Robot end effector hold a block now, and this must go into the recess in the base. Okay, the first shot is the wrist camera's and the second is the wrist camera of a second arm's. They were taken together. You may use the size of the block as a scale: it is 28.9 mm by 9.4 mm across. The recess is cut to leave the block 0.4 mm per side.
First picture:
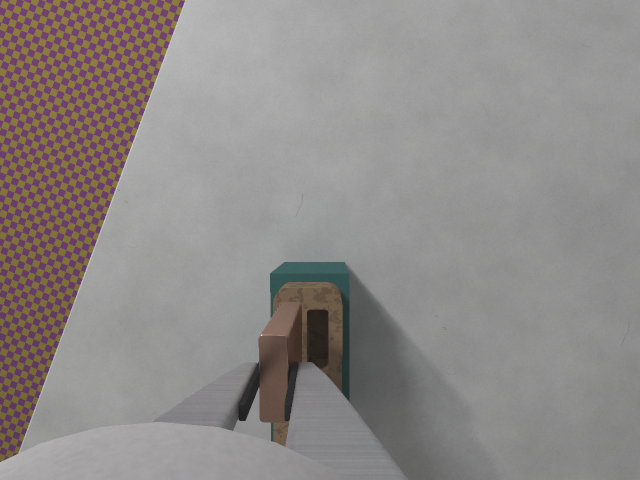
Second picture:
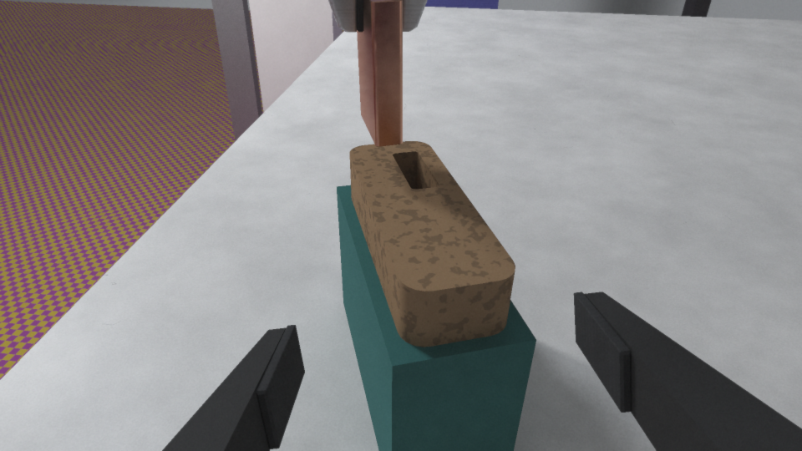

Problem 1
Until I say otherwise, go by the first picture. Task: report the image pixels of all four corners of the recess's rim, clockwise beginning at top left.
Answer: (306, 309), (328, 309), (328, 372), (306, 371)
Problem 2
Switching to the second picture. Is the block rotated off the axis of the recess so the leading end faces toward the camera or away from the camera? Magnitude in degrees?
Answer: away, 2°
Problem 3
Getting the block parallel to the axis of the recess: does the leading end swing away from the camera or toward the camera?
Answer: toward
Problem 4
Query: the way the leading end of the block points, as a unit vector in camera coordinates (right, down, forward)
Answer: [0.00, 0.82, 0.57]
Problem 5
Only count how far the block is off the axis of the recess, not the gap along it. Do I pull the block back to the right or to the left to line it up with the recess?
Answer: right
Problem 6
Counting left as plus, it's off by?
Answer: 12.5 mm
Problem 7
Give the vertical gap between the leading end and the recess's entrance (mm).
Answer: 14.1 mm
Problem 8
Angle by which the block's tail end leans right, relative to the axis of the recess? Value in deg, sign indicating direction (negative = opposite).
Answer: -1
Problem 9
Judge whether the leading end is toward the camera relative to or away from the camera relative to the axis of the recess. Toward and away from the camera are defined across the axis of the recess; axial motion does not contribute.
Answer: away
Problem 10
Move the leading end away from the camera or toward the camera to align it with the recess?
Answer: toward
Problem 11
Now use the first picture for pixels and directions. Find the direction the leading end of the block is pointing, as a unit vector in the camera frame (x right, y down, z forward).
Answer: [0.06, -0.07, 1.00]
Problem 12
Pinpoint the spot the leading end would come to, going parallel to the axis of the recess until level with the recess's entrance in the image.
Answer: (294, 326)
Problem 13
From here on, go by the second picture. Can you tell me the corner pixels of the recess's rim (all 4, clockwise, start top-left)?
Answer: (391, 153), (417, 151), (440, 186), (411, 189)
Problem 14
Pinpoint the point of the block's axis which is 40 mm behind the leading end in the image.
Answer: (377, 10)
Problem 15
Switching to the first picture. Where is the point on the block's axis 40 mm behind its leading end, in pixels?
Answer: (276, 372)
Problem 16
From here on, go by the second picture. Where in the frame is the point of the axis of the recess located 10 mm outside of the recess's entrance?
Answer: (415, 143)
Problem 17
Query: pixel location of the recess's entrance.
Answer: (414, 169)
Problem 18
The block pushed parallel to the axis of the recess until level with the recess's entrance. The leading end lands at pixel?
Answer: (380, 163)
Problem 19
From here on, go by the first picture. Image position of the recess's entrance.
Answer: (317, 340)
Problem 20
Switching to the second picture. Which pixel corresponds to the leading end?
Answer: (380, 128)
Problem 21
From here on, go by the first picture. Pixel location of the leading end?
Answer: (291, 334)
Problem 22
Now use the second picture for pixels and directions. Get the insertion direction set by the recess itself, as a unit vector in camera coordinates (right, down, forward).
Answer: [-0.01, 0.84, 0.54]
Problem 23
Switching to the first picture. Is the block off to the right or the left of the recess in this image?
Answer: The left
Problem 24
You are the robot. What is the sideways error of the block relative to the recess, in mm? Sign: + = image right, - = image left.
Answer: -12.4 mm
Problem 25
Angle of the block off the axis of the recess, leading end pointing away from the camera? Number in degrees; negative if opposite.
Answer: -2
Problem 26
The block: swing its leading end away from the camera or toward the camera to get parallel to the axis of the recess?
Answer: away
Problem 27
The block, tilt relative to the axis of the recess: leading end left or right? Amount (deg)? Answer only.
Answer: right, 1°
